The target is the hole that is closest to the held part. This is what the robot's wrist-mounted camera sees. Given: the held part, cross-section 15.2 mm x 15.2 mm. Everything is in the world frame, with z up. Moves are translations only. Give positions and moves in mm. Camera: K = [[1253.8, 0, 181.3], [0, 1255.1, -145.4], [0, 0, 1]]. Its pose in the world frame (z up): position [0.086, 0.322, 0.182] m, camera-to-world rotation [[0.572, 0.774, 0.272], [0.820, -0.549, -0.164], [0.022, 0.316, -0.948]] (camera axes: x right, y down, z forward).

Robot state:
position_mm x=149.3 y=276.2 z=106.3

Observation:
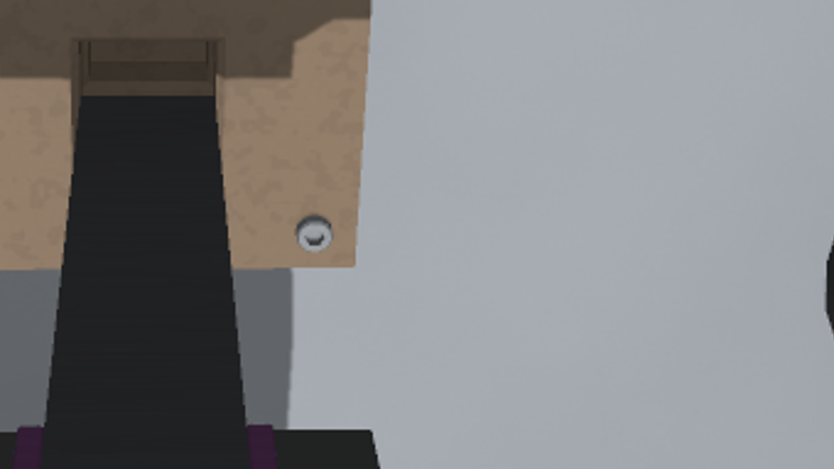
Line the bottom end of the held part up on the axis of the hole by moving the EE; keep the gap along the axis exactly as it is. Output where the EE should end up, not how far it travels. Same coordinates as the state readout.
x=148.5 y=276.7 z=106.3

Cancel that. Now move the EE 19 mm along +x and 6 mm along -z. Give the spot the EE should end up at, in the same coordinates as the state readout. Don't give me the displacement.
x=168.3 y=276.2 z=100.3
